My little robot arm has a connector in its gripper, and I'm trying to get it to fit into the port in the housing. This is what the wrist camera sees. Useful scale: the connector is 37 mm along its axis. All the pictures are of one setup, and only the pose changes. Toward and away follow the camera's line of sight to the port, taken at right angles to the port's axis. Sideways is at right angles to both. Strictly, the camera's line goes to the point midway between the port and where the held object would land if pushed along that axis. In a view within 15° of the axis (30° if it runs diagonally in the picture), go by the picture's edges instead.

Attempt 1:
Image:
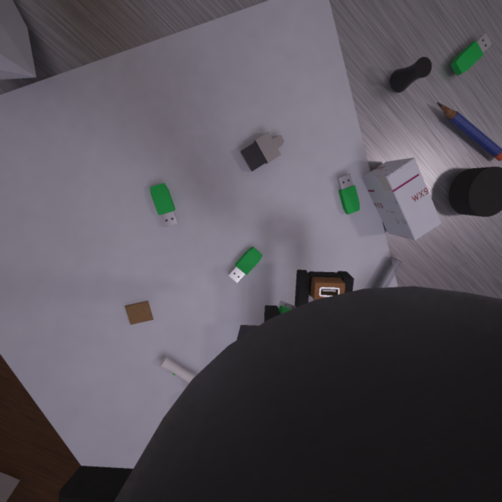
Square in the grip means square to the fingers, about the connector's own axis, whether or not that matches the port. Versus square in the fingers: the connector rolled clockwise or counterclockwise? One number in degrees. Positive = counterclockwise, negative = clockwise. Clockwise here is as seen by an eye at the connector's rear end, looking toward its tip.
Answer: -21
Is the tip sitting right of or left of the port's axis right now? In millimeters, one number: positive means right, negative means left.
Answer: -31.6
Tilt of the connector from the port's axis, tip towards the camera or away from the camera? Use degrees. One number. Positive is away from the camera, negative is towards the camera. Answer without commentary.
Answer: 0
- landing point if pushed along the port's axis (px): (285, 298)
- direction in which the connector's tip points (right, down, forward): [0.04, -0.20, 0.98]

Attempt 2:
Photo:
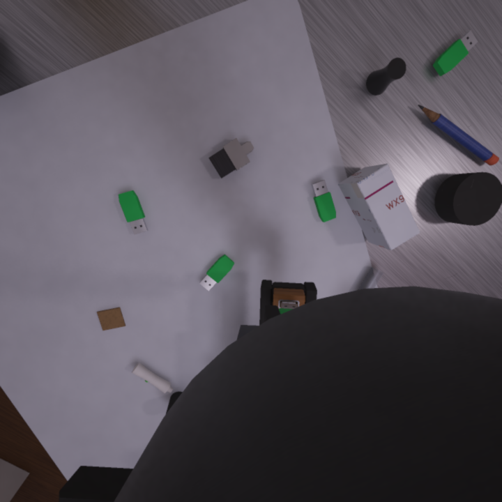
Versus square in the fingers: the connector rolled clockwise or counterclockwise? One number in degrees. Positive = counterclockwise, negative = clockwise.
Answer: 0
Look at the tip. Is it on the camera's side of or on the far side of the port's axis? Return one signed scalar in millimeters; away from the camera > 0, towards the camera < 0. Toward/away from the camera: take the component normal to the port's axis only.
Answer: -0.1
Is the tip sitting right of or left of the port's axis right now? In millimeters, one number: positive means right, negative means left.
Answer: 0.3
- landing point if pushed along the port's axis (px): (289, 304)
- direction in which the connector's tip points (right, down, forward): [0.10, -0.19, 0.98]

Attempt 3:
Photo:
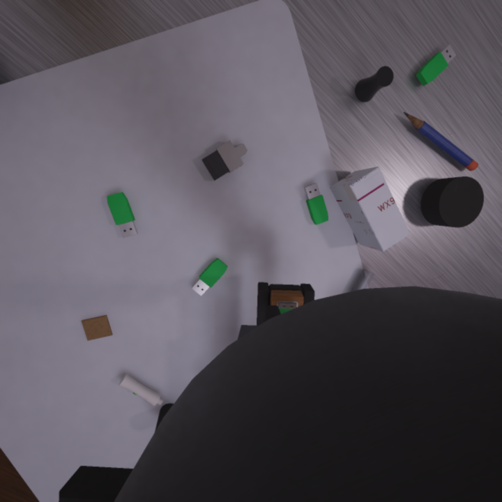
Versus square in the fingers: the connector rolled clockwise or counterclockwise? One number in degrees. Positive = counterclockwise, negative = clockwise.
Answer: 0
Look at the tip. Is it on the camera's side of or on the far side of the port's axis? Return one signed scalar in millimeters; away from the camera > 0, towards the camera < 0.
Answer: -0.2
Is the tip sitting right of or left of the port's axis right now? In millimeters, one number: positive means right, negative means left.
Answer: -0.1
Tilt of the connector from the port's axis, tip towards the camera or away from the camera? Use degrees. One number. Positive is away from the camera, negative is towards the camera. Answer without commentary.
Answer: -2
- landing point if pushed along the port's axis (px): (287, 305)
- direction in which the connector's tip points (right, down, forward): [0.04, -0.20, 0.98]

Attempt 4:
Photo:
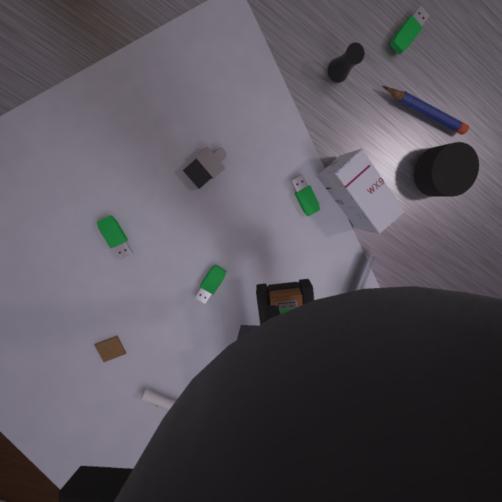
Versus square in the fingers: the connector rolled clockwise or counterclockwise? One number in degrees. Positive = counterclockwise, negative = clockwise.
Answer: 9
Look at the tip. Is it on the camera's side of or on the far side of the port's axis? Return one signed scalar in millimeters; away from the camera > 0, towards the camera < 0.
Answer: 0.2
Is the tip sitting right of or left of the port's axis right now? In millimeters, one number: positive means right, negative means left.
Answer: 0.3
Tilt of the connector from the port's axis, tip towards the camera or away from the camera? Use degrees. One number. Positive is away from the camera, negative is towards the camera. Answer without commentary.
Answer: 0
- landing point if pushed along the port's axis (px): (287, 306)
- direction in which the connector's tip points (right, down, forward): [0.04, -0.20, 0.98]

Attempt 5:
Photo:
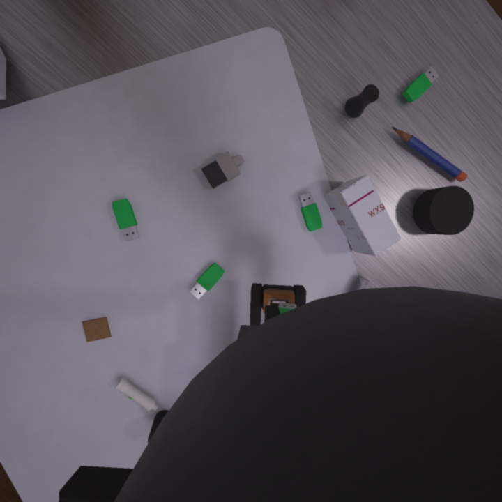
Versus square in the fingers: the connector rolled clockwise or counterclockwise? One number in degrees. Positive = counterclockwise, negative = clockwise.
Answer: -5
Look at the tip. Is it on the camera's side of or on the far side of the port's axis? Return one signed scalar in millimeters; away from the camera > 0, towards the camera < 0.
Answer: 1.3
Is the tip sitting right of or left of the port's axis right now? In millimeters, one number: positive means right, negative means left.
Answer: 5.4
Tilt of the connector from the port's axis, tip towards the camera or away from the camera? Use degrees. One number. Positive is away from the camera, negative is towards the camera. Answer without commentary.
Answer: -7
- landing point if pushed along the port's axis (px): (286, 304)
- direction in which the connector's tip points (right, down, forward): [0.04, -0.20, 0.98]

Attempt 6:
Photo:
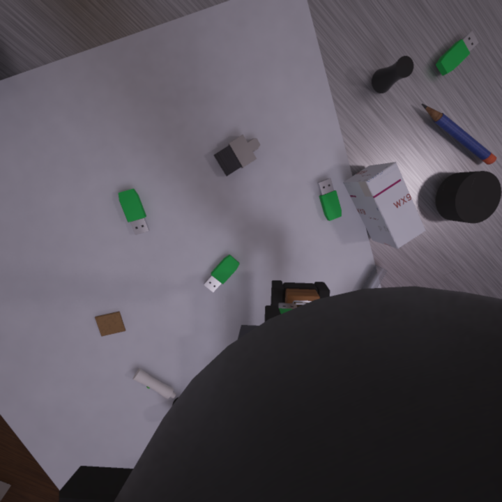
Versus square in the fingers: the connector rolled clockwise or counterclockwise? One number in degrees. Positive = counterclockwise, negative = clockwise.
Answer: 0
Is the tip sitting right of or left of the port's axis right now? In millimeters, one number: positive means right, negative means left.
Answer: -10.6
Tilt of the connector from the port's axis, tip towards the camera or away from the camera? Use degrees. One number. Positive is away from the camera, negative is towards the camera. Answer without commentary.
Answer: 0
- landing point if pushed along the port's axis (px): (287, 306)
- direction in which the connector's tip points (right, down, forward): [0.04, -0.20, 0.98]

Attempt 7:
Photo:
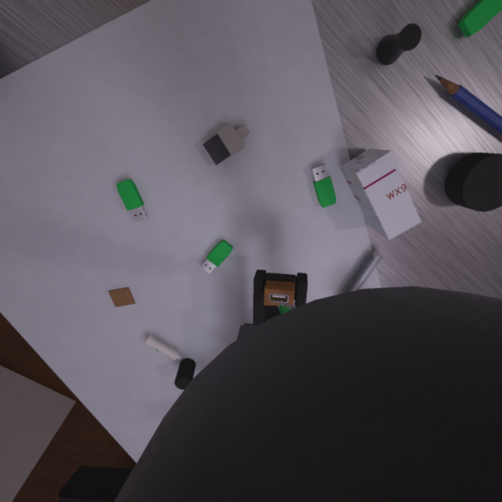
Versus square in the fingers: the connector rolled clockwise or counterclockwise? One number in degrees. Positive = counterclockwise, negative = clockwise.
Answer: -22
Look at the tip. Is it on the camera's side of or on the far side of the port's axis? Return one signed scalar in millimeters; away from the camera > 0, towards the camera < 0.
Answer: -1.9
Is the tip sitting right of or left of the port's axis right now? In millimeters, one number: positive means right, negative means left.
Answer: 6.5
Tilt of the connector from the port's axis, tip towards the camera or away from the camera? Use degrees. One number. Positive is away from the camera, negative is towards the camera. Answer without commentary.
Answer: 10
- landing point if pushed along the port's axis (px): (287, 297)
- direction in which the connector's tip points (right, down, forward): [0.04, -0.20, 0.98]

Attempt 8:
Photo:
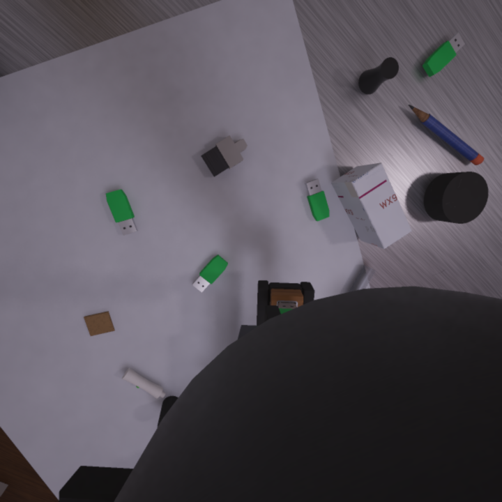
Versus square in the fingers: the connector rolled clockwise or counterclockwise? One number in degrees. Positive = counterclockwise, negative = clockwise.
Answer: 0
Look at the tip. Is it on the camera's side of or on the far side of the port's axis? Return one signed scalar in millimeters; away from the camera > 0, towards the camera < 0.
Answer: 0.0
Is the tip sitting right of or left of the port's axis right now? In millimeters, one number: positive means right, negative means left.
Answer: 0.0
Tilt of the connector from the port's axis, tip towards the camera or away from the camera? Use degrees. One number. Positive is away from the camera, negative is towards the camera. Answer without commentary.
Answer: 0
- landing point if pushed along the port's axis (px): (287, 305)
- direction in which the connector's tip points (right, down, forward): [0.04, -0.20, 0.98]
